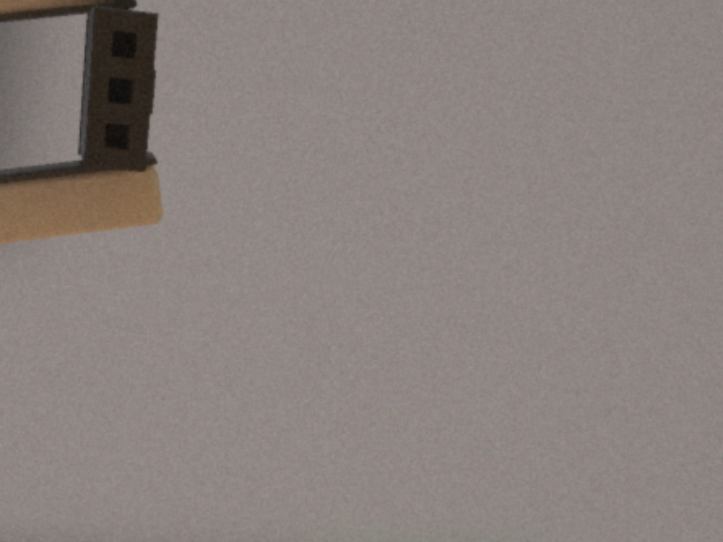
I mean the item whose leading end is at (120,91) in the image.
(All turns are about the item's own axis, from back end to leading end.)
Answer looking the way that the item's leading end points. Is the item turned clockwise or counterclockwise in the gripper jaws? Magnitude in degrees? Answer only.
counterclockwise, 12°
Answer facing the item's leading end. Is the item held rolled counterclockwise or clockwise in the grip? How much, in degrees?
clockwise, 12°
